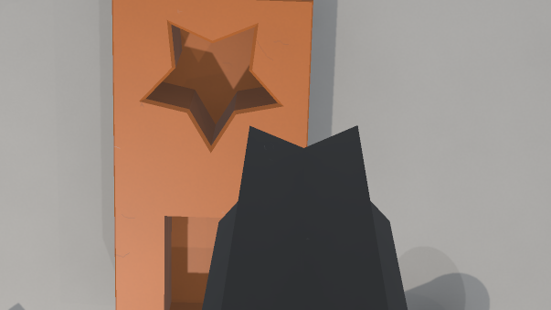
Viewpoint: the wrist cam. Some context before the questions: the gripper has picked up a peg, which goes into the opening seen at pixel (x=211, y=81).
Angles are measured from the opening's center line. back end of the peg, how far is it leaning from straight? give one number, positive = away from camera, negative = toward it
-2°

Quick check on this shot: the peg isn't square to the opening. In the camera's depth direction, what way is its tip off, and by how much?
Away from the camera, 2°

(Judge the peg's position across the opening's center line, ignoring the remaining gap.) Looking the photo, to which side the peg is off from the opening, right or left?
Right

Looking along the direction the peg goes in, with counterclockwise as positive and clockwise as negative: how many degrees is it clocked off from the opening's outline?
2°

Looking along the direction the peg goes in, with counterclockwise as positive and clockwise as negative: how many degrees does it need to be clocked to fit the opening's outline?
-2°

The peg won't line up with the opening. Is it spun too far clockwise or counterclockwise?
It's spun 2° too far counterclockwise.
